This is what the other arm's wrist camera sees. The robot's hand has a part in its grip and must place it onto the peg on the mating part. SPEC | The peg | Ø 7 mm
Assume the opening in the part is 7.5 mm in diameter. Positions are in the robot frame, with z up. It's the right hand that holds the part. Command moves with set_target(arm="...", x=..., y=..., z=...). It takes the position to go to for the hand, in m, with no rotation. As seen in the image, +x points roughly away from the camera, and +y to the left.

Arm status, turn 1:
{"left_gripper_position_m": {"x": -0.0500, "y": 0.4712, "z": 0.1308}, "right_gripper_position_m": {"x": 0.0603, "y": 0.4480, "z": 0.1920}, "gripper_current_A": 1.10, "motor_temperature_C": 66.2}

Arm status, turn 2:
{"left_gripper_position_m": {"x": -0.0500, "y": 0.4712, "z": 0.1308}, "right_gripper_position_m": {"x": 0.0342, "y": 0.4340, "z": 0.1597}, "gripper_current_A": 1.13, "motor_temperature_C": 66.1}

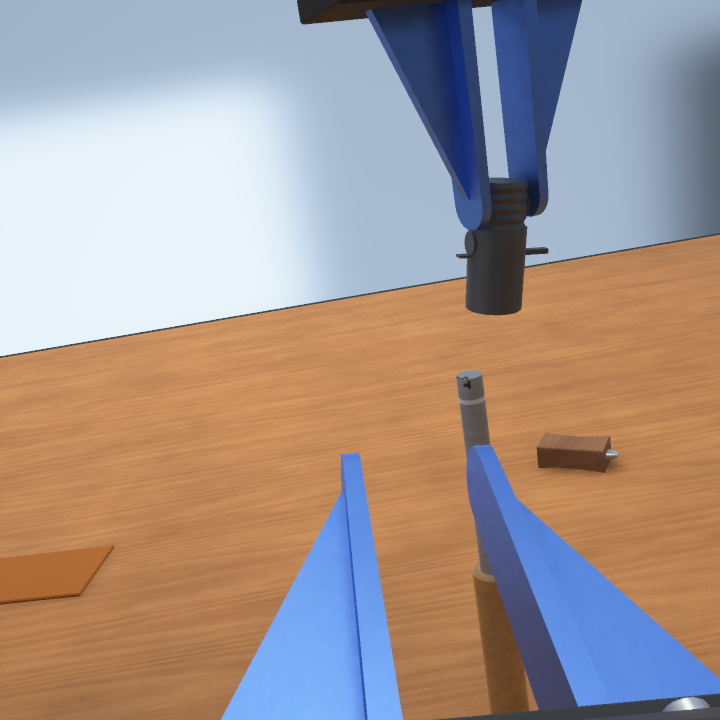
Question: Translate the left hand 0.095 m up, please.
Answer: set_target(arm="left", x=-0.0500, y=0.4712, z=0.2258)
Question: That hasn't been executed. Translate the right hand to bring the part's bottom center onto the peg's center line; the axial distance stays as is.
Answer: set_target(arm="right", x=0.0120, y=0.4461, z=0.1597)
